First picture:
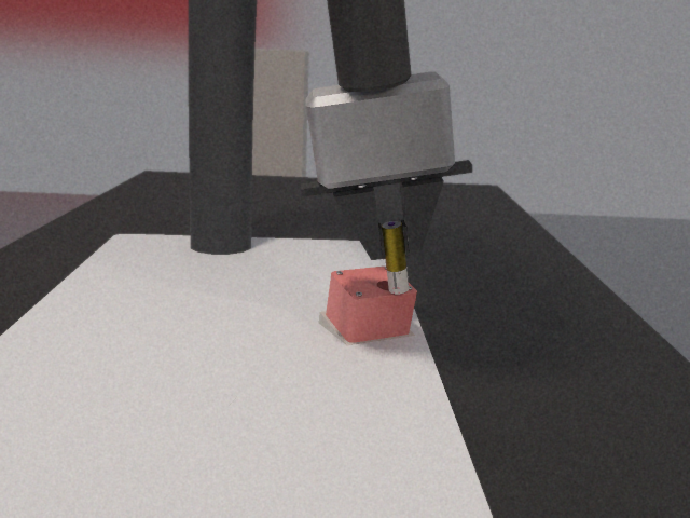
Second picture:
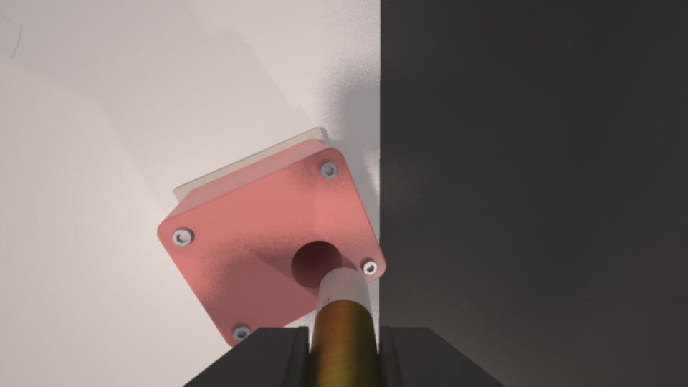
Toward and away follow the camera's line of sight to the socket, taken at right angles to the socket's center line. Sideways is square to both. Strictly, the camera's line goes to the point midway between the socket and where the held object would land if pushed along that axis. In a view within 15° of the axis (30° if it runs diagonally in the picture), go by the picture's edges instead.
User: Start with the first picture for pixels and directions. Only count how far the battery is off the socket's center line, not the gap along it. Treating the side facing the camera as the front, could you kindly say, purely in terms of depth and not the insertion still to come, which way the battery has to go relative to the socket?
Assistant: Toward the back
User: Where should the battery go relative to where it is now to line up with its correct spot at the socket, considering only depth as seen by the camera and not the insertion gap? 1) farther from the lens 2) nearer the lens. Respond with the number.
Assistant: 1
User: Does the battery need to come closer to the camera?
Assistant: No.
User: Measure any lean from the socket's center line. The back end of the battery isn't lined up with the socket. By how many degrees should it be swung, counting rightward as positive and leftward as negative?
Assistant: +15°
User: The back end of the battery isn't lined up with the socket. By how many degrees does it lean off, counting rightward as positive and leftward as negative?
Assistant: -15°
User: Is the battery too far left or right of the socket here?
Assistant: right
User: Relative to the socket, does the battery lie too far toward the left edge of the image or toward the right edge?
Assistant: It lies too far toward the right edge.
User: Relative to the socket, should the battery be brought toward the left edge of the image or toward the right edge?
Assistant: It should be brought toward the left edge.
